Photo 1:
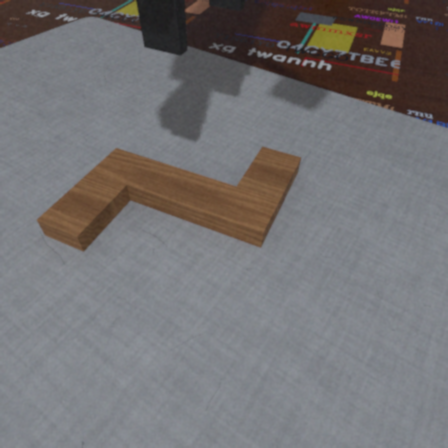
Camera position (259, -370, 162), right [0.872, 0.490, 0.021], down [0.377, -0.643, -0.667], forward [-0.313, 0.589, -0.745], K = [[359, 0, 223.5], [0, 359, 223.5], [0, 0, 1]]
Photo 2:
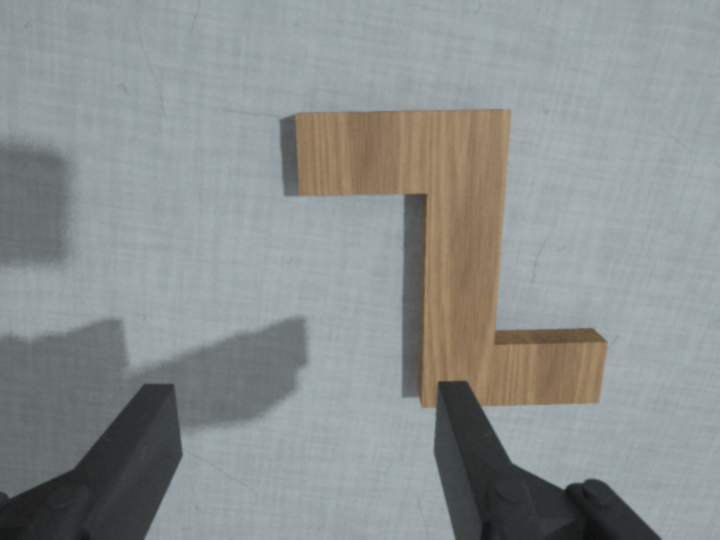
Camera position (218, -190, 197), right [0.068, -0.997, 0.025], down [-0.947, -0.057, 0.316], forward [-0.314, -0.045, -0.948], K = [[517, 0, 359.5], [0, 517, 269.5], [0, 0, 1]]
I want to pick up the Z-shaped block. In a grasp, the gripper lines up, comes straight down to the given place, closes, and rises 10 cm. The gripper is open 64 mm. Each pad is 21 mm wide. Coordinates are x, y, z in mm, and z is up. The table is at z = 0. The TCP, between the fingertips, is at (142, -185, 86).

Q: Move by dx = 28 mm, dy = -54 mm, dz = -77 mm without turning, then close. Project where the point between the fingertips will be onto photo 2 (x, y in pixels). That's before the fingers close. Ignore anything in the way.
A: (467, 242)

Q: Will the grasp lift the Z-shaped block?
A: Yes
